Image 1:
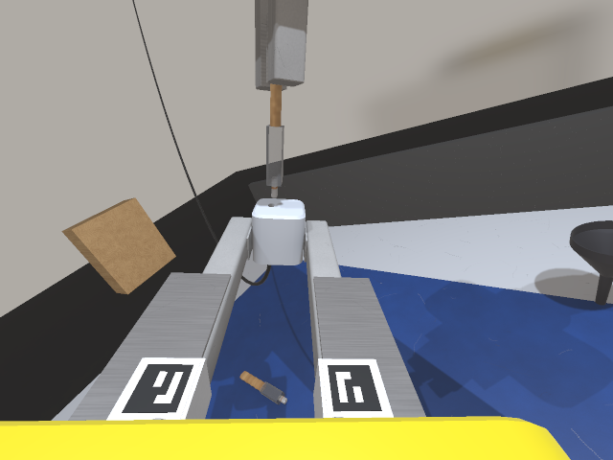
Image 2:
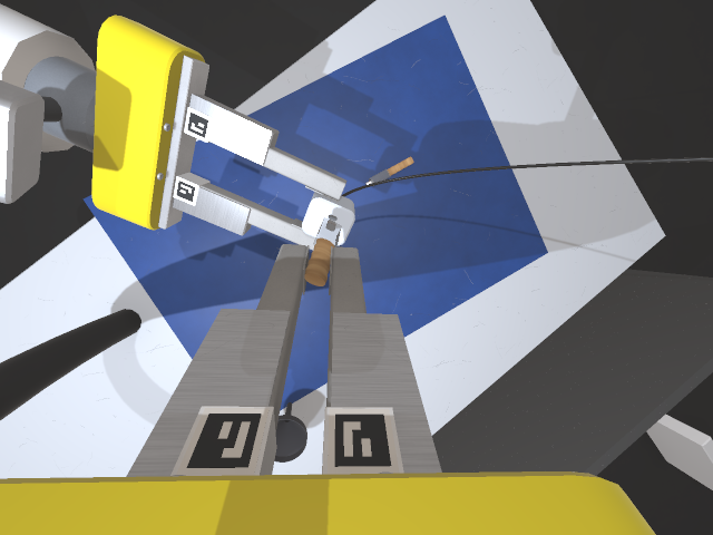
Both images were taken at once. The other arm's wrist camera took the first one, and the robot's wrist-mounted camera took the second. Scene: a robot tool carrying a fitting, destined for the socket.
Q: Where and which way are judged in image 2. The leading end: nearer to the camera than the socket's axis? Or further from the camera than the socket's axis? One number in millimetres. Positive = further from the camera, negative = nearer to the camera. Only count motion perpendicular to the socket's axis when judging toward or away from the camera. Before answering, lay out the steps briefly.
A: Image 2: leading end at (331, 222), socket at (332, 217)
Image 1: leading end at (274, 196), socket at (271, 205)
Let g be the gap along the axis, d the offset away from image 2's camera, and s the offset to the right in image 2
s ≈ 0.0 mm
In image 2 it looks 3.5 mm out along the axis: 0.33 g + 0.95 d = 3.5
In image 1 it looks 5.5 mm out along the axis: 0.95 g + 0.05 d + 0.3 s = 5.5
Solving: g = 5.7 mm, d = 1.7 mm
Answer: 1.7

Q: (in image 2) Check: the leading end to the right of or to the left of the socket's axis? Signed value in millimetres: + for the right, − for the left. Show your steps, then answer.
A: Leading end at (331, 222), socket at (332, 217)
Gap along the axis ≈ 5.7 mm
Pushed straight in, it lands at (332, 220)
Its miss has a component of 0.0 px to the left
Scale that way ≈ 1.36 px/mm
Offset = 0.0 / 1.36 = 0.0 mm
Answer: 0.0

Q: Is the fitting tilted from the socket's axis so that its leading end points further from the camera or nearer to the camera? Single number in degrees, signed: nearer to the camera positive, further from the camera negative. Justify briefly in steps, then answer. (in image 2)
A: If it were straight, the fitting would be seen about 20° from end-on
It's seen about 20° from end-on
Its tail end leans 20 - 20 = 0°
Answer: 0

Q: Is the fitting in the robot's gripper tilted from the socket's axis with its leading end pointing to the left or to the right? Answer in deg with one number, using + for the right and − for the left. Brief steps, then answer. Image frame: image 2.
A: Leading end at (331, 222)
50 mm back along its center line: (323, 250)
If it were straight, that would be at (327, 252)
The difference has a component of 4.3 px to the left
At about 1.75 px/mm, that's 4.3 / 1.75 = 2.5 mm
Its tail end leans asin(2.5 / 50) = 3° that way, so its leading end points to the right
Answer: 3
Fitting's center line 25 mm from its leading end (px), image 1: (275, 153)
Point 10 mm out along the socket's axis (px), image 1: (271, 189)
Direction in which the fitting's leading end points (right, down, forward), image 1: [-0.07, 0.90, 0.44]
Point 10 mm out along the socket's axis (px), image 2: (332, 222)
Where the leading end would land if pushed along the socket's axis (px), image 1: (274, 205)
